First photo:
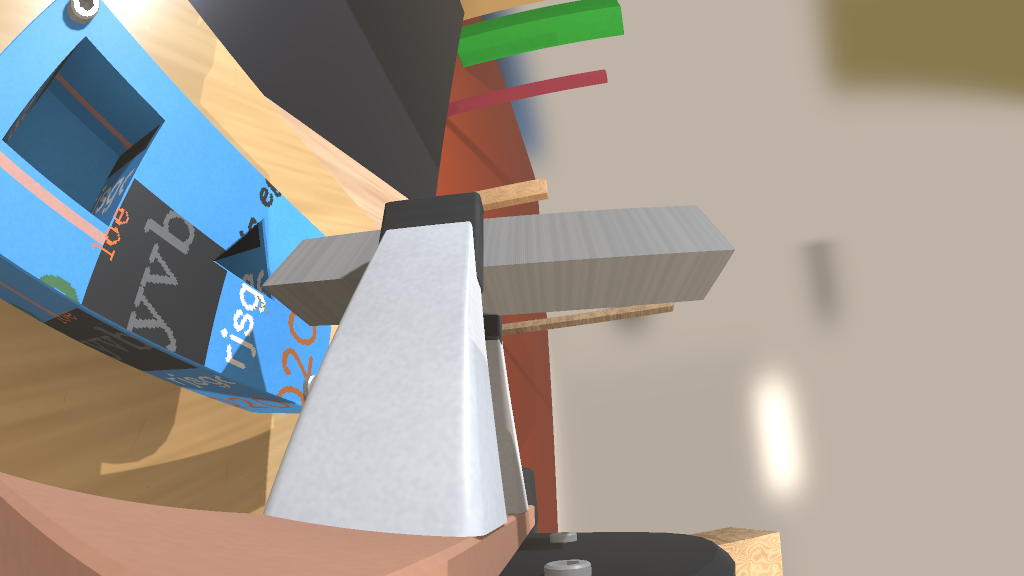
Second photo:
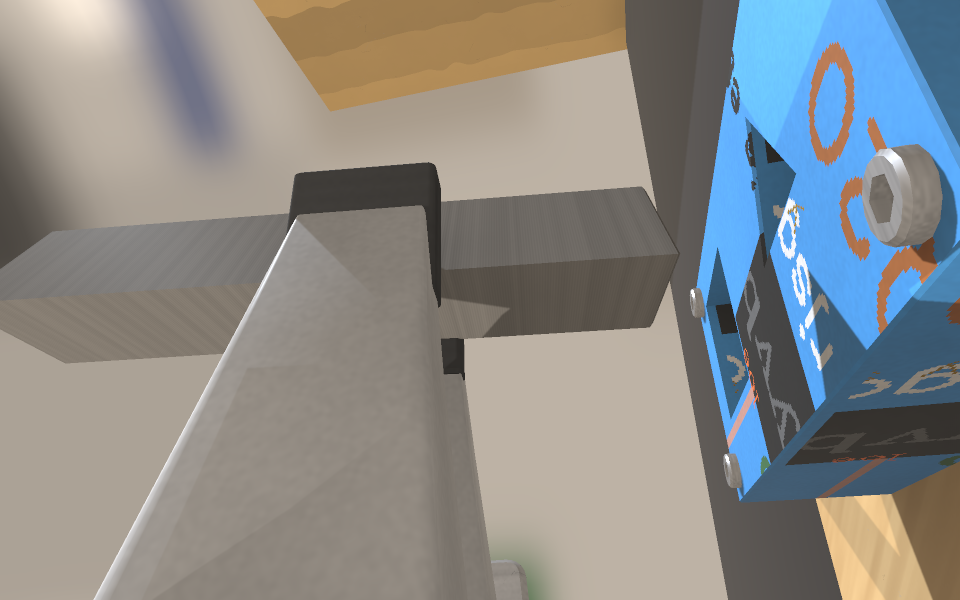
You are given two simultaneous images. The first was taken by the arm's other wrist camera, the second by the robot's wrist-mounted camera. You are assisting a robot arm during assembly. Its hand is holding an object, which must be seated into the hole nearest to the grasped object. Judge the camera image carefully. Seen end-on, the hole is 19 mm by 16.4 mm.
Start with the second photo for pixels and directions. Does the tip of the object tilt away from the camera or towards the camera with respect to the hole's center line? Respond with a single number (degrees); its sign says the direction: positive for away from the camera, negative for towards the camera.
8

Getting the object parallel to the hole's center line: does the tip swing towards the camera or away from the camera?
Towards

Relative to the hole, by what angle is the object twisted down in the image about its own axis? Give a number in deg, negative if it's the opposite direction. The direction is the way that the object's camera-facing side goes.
0

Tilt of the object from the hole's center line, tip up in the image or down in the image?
Down

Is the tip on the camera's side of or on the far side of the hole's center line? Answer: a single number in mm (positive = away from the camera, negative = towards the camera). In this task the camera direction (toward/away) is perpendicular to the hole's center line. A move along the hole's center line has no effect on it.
-5.1

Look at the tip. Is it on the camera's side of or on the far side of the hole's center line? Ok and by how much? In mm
5.1 mm to the camera's side

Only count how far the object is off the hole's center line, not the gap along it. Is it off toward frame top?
No

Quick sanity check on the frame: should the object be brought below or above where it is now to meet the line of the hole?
Above
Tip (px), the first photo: x=291, y=284
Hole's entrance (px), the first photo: x=251, y=260
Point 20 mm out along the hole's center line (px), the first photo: x=316, y=242
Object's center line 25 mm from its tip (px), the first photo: x=404, y=273
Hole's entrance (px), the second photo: x=766, y=187
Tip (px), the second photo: x=658, y=256
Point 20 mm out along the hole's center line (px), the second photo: x=604, y=212
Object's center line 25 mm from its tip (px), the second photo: x=455, y=270
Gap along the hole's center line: 14.3 mm
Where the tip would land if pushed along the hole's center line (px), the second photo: x=784, y=238
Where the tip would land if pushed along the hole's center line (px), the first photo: x=245, y=294

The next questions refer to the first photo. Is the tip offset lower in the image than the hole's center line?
Yes

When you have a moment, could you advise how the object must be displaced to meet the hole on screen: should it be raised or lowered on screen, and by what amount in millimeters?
Raised, 7.0 mm

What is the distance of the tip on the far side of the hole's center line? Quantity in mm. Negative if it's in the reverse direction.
-4.2

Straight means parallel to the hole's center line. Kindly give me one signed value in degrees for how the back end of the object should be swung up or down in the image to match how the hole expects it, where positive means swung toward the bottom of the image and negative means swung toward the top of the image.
-6°

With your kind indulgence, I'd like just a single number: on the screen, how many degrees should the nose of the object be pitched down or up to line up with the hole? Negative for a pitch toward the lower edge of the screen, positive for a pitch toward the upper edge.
-6°
